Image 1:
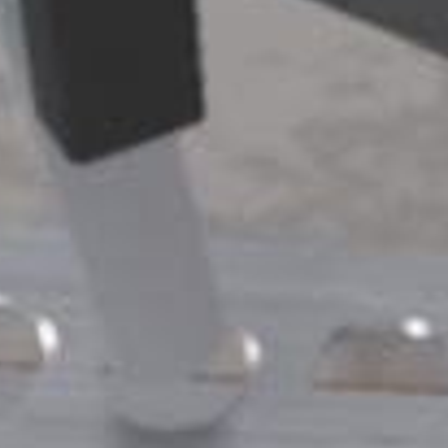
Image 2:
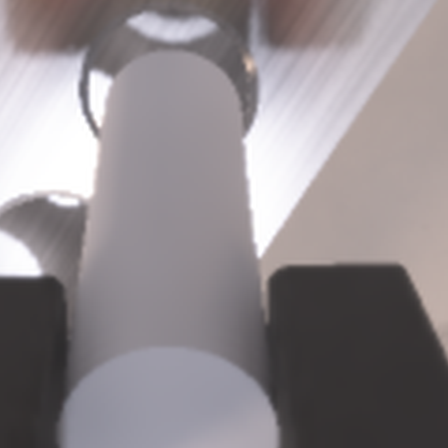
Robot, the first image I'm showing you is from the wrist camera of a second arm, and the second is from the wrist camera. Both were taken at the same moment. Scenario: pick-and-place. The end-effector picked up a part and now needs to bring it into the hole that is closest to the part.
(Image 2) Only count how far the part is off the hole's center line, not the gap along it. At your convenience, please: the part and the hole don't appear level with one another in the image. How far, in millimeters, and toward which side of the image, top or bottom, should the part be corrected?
Toward the top, 1.5 mm
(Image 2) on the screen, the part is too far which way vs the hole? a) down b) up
a
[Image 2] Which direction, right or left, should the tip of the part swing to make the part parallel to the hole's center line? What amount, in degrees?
0 degrees
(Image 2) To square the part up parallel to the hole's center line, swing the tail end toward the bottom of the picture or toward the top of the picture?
Up
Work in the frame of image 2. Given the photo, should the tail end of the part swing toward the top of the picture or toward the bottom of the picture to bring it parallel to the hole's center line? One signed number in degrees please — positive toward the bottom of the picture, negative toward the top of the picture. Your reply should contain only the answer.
-7
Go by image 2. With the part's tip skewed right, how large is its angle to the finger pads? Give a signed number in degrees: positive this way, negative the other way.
0
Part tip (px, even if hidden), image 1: (165, 340)
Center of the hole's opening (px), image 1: (176, 366)
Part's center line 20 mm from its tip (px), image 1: (139, 251)
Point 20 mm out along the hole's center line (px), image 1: (167, 273)
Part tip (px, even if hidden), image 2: (172, 114)
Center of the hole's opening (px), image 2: (169, 92)
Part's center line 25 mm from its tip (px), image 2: (171, 190)
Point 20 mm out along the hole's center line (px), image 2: (169, 128)
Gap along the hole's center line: 6.8 mm
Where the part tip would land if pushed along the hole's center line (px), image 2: (172, 102)
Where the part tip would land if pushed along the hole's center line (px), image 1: (168, 371)
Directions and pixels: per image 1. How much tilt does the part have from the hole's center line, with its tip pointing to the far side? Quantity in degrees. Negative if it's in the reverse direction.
2
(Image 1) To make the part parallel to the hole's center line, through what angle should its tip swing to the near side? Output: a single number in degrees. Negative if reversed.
2
